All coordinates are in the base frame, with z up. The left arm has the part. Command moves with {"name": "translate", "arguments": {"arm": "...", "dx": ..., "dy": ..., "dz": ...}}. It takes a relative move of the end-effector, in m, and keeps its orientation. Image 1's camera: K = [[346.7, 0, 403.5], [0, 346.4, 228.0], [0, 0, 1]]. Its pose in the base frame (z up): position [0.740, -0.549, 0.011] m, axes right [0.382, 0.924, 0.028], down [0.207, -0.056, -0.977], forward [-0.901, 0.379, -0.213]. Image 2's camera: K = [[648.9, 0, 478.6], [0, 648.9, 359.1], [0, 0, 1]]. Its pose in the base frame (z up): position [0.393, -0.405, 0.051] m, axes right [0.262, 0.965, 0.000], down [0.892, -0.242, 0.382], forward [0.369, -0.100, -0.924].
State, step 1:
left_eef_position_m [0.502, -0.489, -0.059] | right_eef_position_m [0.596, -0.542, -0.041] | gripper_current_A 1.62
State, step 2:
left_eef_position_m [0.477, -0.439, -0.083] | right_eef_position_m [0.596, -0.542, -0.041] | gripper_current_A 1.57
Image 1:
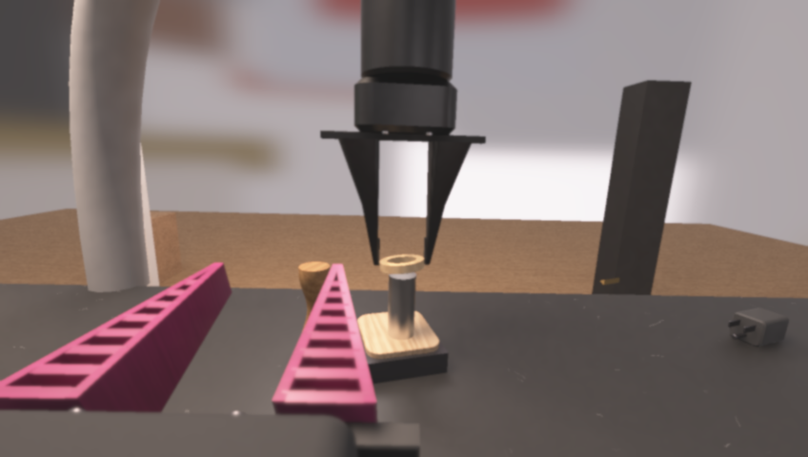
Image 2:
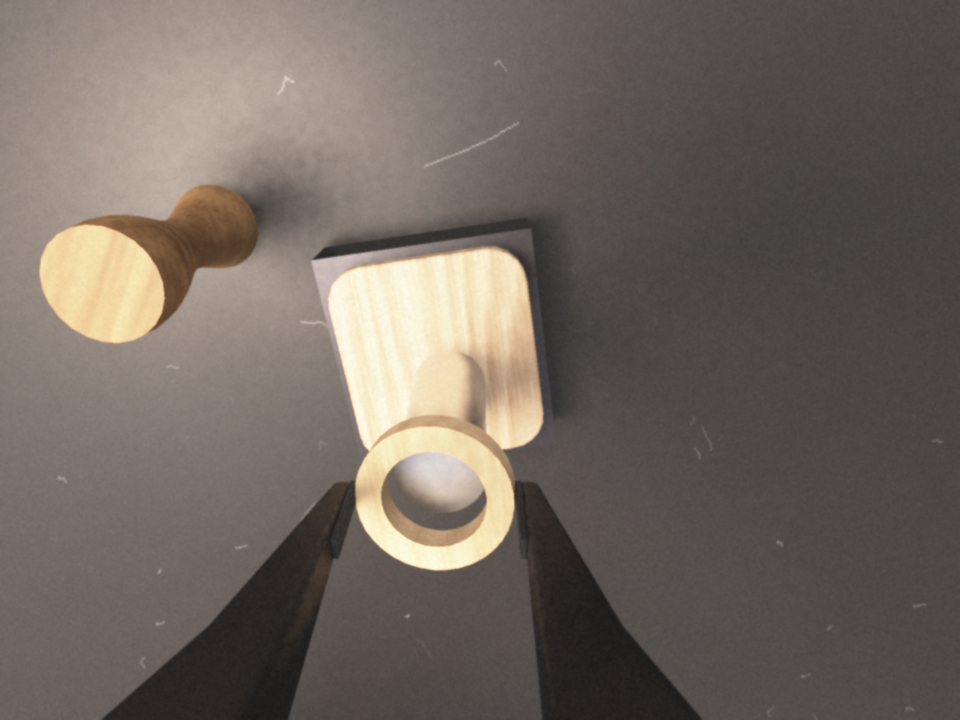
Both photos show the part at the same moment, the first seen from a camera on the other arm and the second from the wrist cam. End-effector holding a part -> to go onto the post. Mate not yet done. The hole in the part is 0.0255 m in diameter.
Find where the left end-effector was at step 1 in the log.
[0.502, -0.489, -0.059]

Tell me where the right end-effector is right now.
[0.596, -0.542, -0.041]
